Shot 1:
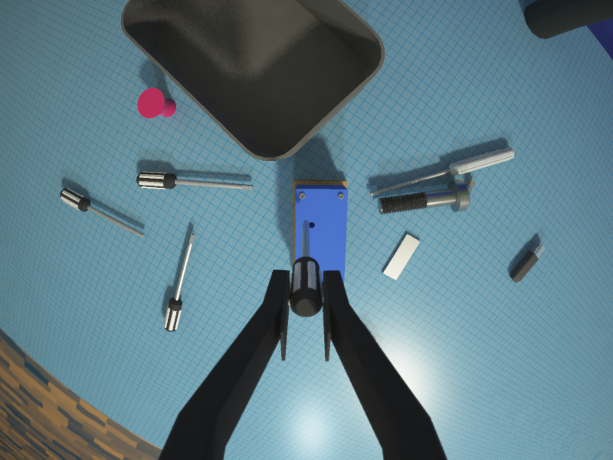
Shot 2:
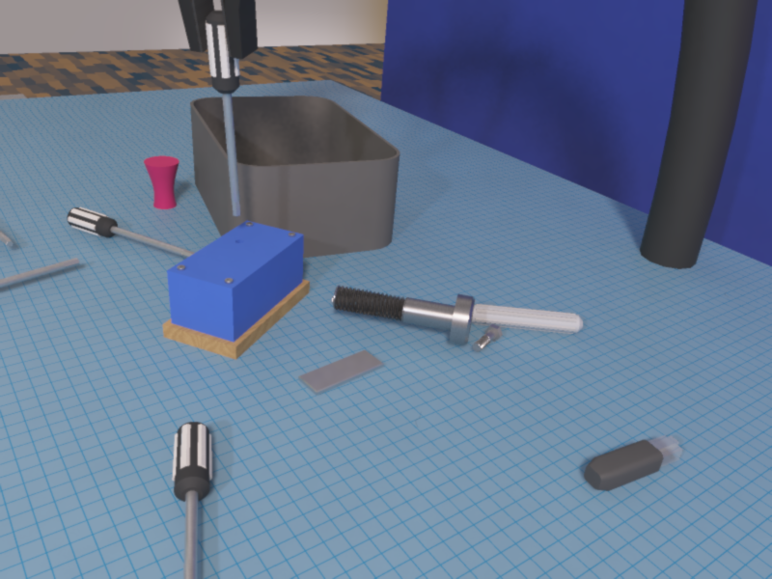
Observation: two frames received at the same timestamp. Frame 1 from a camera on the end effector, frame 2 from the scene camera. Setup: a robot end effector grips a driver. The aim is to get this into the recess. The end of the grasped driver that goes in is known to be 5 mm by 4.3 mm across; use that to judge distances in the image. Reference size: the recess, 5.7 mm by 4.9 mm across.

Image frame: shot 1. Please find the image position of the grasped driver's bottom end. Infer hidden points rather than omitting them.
(305, 222)

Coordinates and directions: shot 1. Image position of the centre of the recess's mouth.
(311, 225)

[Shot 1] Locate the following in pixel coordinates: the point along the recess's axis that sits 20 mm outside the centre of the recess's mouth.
(311, 231)

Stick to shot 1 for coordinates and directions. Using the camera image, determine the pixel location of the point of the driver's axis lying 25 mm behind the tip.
(305, 233)

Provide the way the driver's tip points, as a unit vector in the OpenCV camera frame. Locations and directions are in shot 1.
[0.01, -0.34, 0.94]

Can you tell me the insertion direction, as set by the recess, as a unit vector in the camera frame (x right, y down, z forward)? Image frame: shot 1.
[0.01, -0.24, 0.97]

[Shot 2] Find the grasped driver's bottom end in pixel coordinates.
(236, 214)

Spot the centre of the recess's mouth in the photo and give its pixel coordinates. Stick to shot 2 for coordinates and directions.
(239, 241)

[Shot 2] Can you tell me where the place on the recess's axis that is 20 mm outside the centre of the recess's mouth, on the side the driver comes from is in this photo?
(238, 211)

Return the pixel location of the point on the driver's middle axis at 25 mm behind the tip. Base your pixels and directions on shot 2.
(233, 177)

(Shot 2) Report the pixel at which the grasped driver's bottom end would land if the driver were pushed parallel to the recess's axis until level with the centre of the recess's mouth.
(237, 236)

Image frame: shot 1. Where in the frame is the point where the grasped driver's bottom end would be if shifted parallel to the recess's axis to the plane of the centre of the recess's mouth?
(305, 218)

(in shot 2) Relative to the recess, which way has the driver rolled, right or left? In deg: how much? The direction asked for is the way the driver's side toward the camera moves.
Hard to tell from this view: probably between 14° left and 25° right. A closer look or another angle would help.

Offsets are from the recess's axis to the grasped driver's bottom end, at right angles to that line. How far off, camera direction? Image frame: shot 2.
7 mm too far from the camera.

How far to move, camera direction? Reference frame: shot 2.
7 mm toward the camera.

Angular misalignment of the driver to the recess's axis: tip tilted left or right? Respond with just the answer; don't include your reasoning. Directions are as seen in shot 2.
Right

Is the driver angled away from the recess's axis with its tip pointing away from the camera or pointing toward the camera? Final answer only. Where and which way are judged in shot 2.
Away
